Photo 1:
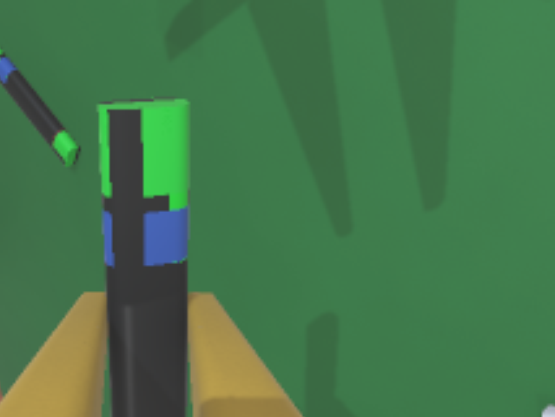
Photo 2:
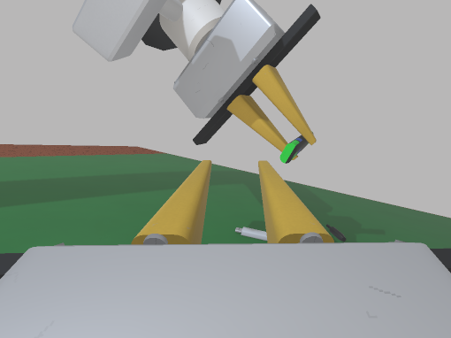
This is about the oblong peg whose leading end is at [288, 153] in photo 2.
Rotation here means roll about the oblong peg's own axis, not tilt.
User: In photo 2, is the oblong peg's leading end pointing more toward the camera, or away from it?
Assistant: toward

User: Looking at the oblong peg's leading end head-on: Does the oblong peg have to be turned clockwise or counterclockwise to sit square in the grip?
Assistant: clockwise

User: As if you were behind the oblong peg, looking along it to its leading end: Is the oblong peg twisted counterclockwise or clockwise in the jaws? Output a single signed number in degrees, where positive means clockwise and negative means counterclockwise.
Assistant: +18

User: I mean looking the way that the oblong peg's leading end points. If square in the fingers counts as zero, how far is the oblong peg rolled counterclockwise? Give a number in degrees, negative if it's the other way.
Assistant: -18
